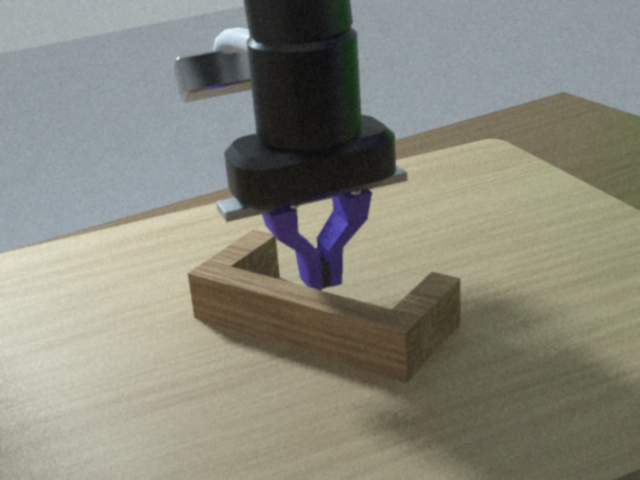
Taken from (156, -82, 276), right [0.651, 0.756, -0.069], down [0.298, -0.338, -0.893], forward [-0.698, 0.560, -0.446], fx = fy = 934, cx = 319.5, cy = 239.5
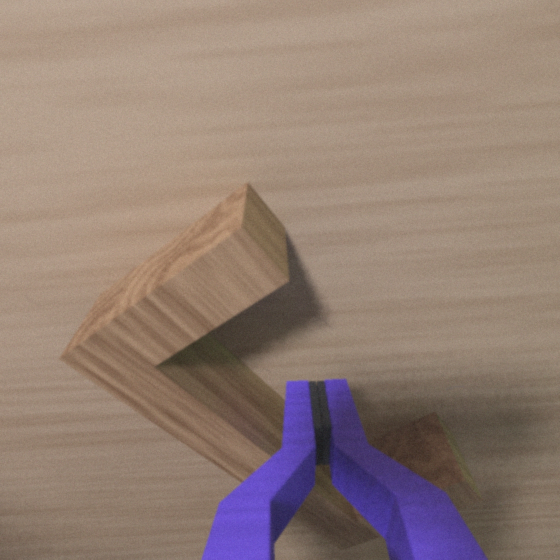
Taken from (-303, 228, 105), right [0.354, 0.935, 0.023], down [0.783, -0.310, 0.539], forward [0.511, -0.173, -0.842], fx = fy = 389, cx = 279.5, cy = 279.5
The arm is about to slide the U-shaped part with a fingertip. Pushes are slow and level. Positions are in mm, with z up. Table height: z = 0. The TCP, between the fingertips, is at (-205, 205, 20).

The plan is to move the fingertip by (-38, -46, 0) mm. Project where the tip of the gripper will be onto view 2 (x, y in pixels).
(126, 359)

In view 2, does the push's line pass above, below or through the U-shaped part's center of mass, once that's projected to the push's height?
Above it

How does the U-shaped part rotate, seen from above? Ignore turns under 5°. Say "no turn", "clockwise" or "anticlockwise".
anticlockwise

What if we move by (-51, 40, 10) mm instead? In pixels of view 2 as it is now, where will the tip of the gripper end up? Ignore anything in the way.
(423, 241)

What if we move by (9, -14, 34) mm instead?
(289, 536)

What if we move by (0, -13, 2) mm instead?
(277, 415)
